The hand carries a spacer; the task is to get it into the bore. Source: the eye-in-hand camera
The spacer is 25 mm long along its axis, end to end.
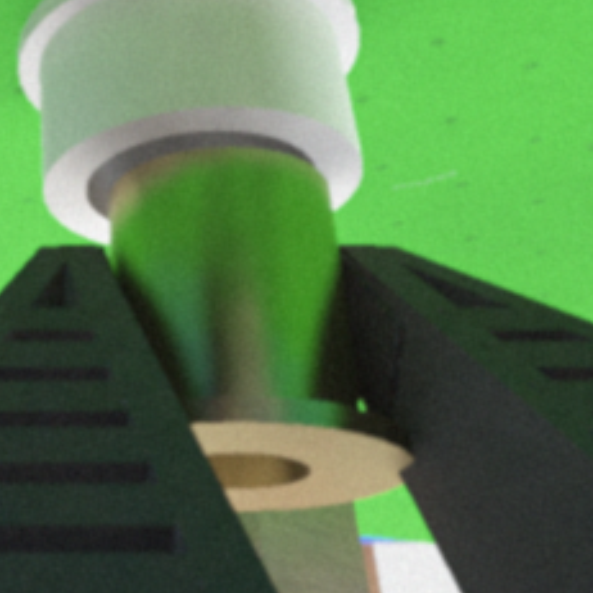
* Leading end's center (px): (216, 200)
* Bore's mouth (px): (198, 187)
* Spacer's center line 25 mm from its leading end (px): (238, 467)
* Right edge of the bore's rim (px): (316, 175)
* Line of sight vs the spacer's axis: 63 degrees
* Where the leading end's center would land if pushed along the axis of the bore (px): (215, 185)
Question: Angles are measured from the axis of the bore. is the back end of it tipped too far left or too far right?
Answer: left
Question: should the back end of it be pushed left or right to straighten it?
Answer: right
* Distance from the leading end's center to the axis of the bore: 1.5 mm
